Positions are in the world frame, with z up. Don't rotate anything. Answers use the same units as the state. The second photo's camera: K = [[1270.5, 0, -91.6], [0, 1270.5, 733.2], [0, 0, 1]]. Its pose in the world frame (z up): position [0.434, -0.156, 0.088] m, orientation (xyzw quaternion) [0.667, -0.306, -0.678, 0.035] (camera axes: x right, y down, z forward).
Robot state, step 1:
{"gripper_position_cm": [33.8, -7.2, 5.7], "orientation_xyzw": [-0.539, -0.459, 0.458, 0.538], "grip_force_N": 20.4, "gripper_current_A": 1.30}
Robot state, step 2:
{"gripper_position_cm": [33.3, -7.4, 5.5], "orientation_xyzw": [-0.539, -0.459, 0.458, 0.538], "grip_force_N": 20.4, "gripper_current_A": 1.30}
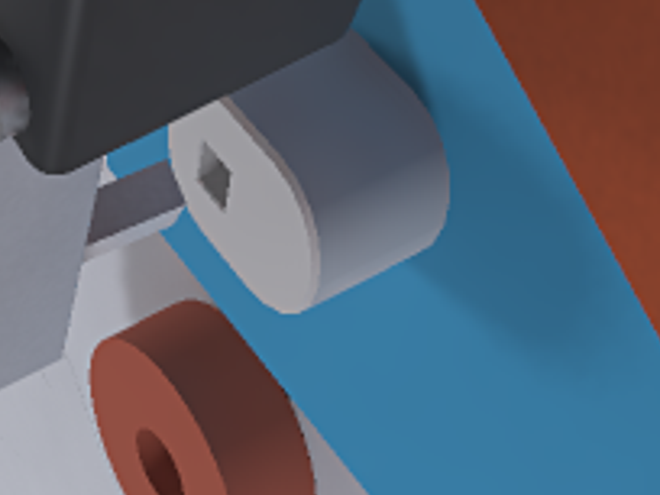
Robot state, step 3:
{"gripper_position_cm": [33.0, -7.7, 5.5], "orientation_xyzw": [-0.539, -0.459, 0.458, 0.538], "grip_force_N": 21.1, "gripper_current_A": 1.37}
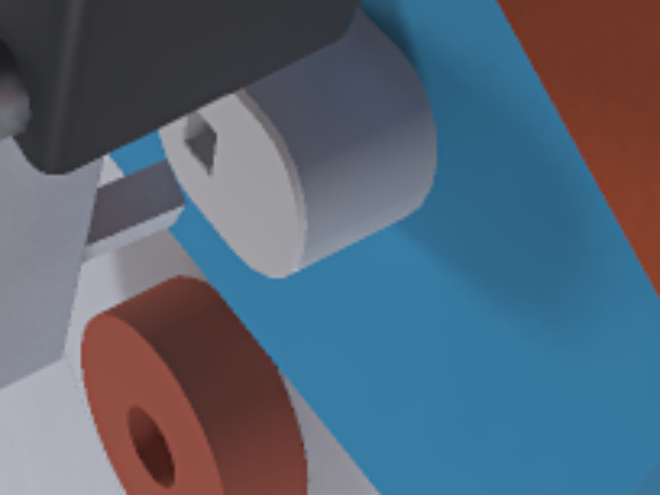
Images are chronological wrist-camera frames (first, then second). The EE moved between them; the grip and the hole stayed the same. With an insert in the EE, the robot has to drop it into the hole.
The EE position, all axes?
[33.0, -7.7, 5.5]
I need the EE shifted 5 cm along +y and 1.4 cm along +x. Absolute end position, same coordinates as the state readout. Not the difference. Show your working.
Now at [33.0, -7.7, 5.5]
Move by [1.4, 5.0, 0.0]
x: 33.0 + 1.4 = 34.4
y: -7.7 + 5.0 = -2.7
z: 5.5 + 0.0 = 5.5
So: [34.4, -2.7, 5.5]
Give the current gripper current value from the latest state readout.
1.37 A
